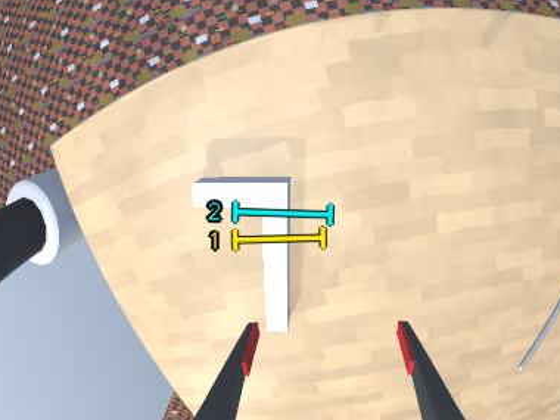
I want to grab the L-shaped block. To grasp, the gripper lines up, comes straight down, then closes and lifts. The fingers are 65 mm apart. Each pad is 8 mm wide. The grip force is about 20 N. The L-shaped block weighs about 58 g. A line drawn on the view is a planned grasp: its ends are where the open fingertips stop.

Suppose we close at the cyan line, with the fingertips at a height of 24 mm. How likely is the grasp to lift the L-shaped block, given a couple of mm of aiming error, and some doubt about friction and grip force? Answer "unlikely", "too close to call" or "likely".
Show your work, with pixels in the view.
Open fingertips: (235, 211) and (330, 214)
Way in: clear.
Between the pads: nothing. They close 3 mm short of it.
Answer: unlikely
